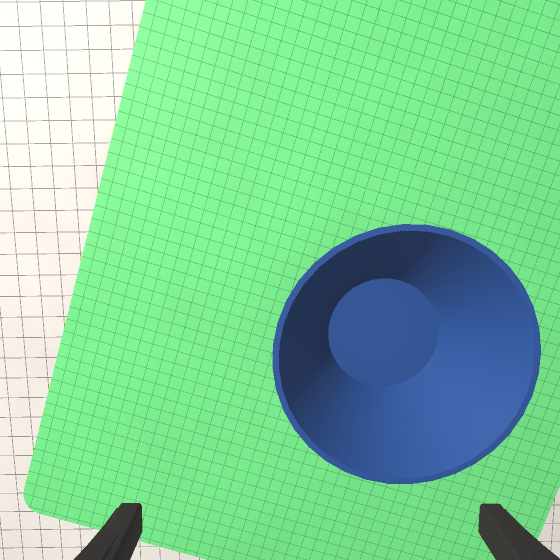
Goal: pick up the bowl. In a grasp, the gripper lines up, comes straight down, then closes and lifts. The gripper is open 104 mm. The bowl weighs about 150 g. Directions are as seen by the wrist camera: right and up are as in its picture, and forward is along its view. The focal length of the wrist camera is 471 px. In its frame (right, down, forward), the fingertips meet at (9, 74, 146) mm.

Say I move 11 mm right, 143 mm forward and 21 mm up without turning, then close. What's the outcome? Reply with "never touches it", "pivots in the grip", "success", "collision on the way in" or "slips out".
pivots in the grip

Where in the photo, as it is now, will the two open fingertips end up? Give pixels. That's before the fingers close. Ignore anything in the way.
(227, 364) and (397, 365)

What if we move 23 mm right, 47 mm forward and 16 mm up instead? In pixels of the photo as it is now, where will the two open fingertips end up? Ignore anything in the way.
(232, 419) and (485, 419)

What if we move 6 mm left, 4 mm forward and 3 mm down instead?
(127, 519) and (453, 520)

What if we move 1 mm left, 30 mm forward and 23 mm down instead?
(162, 538) and (441, 538)

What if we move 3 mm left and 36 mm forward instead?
(161, 470) and (431, 471)

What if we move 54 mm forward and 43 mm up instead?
(179, 350) and (424, 351)

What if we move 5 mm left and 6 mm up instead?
(127, 497) and (463, 498)
